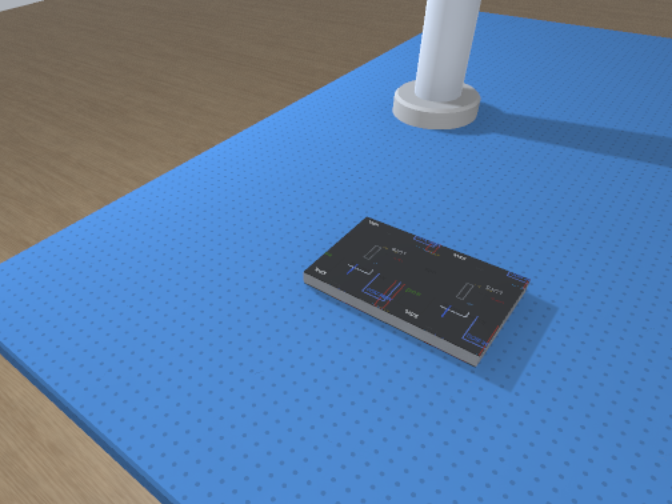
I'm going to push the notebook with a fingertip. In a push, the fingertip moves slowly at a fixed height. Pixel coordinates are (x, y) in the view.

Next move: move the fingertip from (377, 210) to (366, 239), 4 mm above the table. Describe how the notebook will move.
It slides, and turns counterclockwise by about 15° (seen from above).

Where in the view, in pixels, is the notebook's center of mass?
(413, 281)

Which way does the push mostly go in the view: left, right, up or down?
down
